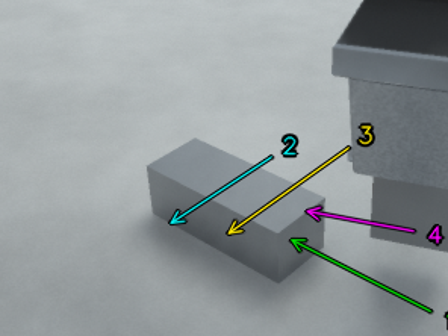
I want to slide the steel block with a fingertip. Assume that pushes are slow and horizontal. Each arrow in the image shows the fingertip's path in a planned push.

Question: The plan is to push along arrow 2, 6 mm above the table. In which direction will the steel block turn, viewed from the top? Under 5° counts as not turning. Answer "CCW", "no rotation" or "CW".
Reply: CCW
